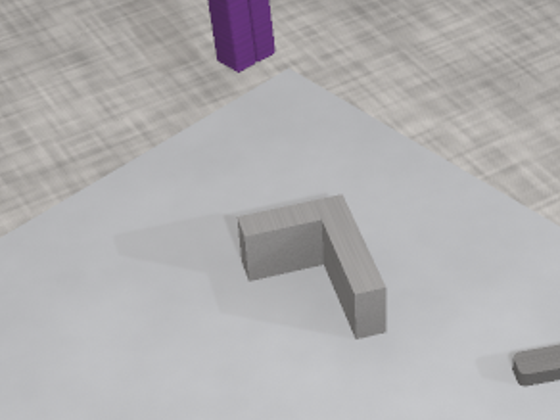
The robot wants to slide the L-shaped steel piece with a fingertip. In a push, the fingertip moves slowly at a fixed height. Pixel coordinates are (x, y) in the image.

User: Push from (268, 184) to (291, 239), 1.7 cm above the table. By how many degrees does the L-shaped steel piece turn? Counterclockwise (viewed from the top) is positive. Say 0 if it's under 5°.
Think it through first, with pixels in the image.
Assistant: In the image, it goes mostly down.
The center of mass is at (324, 256).
The push's line passes left of the center of mass.
Pushing down, left of the center of mass, turns it counterclockwise.
Answer: 17
